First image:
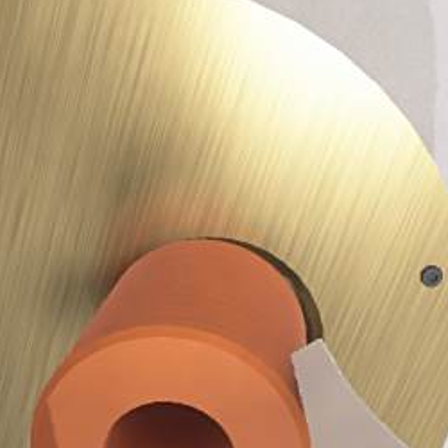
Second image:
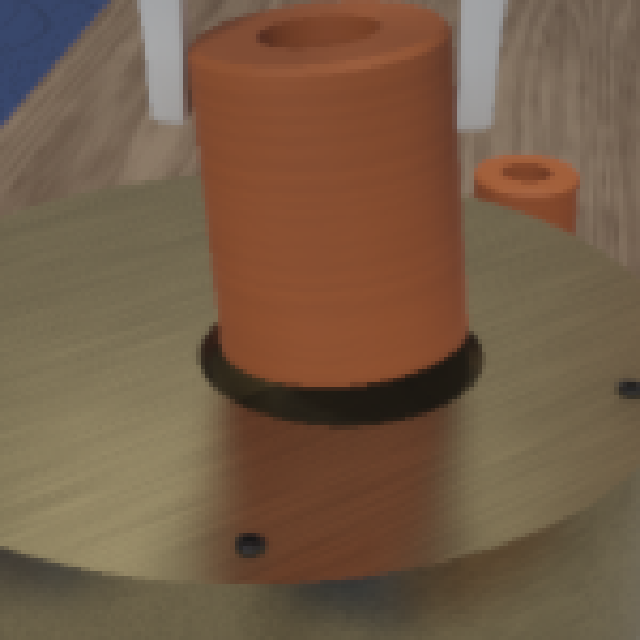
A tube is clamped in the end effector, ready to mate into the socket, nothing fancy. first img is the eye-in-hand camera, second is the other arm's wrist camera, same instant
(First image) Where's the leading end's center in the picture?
(204, 339)

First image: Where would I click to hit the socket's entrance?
(211, 349)

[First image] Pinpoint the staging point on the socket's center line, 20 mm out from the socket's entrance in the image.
(212, 391)

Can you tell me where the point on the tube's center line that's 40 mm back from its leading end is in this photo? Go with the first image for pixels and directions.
(176, 435)

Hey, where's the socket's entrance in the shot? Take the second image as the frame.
(340, 352)

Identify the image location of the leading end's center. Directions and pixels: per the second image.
(344, 330)

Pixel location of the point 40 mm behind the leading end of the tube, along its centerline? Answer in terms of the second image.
(322, 85)

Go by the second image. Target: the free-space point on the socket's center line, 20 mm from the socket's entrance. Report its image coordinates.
(341, 235)

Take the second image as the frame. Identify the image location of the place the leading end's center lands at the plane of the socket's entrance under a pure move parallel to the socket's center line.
(343, 342)

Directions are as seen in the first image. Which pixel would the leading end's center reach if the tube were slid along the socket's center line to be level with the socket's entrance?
(204, 335)

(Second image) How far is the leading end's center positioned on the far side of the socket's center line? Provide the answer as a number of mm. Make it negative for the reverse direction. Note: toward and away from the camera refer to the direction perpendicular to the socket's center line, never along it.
+3.2

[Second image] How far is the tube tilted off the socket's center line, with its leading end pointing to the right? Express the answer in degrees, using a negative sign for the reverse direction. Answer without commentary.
+5

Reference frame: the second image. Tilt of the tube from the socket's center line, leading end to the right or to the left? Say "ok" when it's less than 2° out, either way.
right

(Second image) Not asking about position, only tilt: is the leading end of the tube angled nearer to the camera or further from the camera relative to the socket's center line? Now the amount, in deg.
nearer, 3°

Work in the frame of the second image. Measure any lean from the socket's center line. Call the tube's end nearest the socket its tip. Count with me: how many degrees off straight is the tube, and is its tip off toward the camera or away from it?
3 degrees, toward the camera.

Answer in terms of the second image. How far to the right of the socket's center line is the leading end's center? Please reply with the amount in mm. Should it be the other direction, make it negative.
+0.5

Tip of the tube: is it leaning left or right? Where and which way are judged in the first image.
Right.
